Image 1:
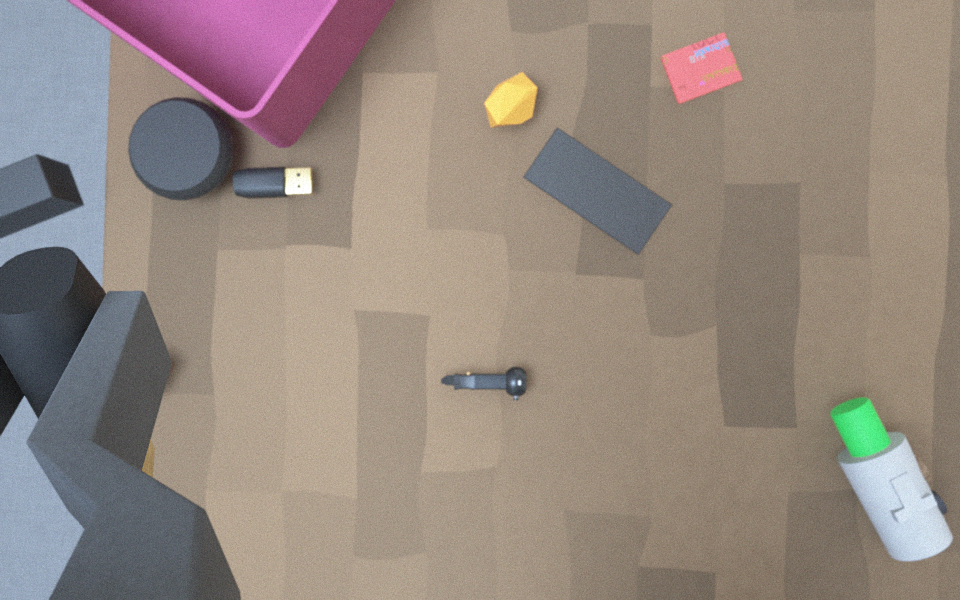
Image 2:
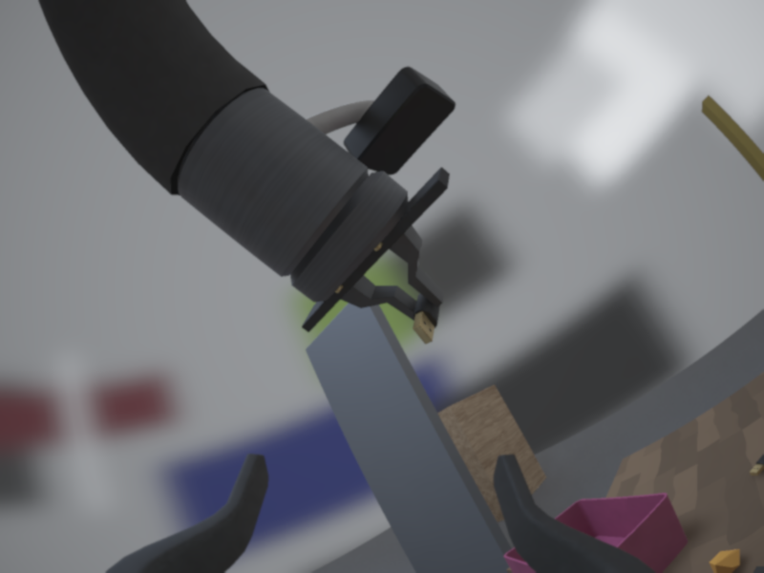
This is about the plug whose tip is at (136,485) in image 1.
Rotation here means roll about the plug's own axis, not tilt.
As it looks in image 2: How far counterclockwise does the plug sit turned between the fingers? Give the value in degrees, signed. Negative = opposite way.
-14.5

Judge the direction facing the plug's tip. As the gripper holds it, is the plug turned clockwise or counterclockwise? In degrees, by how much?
14.5 deg clockwise

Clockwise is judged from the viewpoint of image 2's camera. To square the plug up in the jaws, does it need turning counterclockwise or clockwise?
Counterclockwise
